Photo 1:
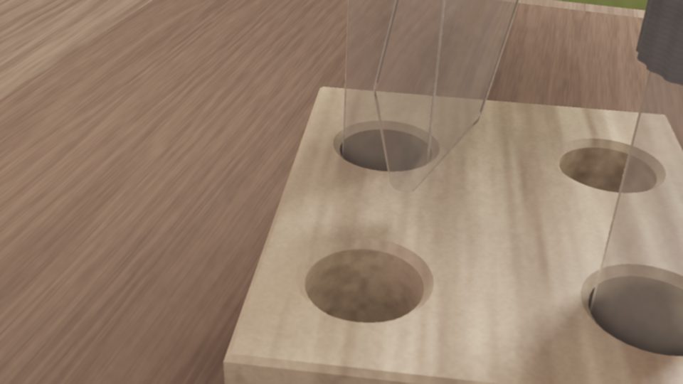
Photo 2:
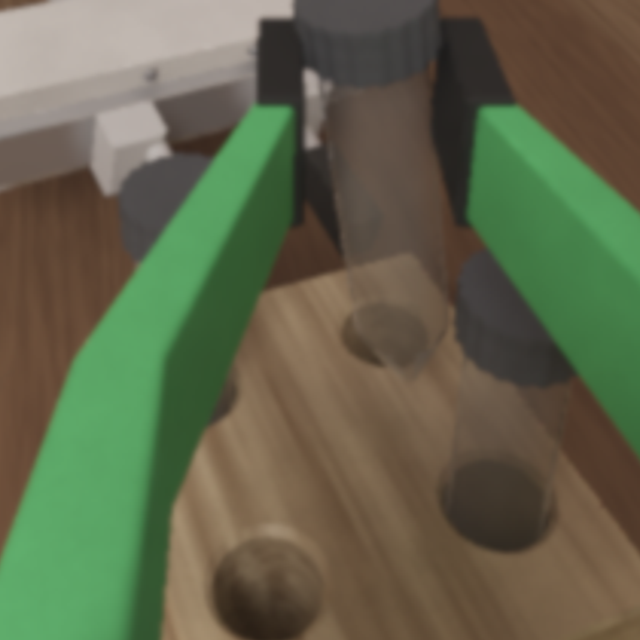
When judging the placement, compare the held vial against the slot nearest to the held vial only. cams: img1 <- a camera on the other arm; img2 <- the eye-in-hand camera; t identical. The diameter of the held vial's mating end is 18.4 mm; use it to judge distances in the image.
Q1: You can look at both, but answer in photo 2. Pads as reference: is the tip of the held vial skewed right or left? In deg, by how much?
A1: 9 degrees right
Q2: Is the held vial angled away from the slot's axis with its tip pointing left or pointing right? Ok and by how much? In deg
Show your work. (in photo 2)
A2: Tip at [408, 372]
50 mm back along its center line: [386, 190]
If it were straight, that would be at [425, 172]
The difference has a component of 37.1 px left
At about 5.62 px/mm, that's 37.1 / 5.62 = 6.6 mm
Its upper end leans asin(6.6 / 50) = 8° that way, so its tip points right
So: 8 degrees right
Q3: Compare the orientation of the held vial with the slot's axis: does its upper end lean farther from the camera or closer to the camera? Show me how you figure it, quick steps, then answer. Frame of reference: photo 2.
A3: If it were straight, the held vial would be seen about 44° from end-on
It's seen about 38° from end-on
Its upper end leans 44 - 38 = 6° closer to the camera, so its tip points farther from the camera
So: closer
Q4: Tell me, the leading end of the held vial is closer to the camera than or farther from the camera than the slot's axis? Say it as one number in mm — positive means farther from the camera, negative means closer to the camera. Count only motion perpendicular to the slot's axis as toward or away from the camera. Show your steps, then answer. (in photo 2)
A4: Photo 2: tip at [408, 372], slot at [385, 329]
Photo 1: tip at [402, 185], slot at [364, 277]
Let g be the gap along the axis, d the offset away from photo 2's camera, and s the offset to the right in photo 2
s ≈ 5.5 mm
In photo 2 it looks -7.9 mm out along the axis: 0.72 g + 0.7 d - 0.01 s = -7.9
In photo 1 it looks 16.5 mm out along the axis: 0.79 g - 0.5 d + 0.34 s = 16.5
Solving: g = 6.9 mm, d = -18.3 mm
So: -18.3
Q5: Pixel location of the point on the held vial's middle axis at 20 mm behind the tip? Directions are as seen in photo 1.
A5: [432, 83]
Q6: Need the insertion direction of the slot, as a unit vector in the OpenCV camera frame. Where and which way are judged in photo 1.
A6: [-0.03, 0.85, 0.53]
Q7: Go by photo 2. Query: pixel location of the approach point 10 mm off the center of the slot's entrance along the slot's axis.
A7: [387, 295]
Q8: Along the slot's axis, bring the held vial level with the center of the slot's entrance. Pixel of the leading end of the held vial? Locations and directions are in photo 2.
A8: [406, 397]
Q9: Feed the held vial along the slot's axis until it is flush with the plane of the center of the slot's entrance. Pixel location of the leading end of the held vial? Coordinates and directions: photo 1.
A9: [400, 217]
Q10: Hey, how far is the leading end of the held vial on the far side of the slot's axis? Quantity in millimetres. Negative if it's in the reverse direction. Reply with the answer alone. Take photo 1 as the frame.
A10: 18.3
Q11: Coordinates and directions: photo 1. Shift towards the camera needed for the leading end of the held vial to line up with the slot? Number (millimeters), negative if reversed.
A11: 18.3
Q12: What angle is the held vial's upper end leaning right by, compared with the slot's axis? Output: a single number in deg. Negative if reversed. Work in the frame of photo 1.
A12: 10
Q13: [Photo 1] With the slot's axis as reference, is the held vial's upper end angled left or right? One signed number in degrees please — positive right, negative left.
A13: 10
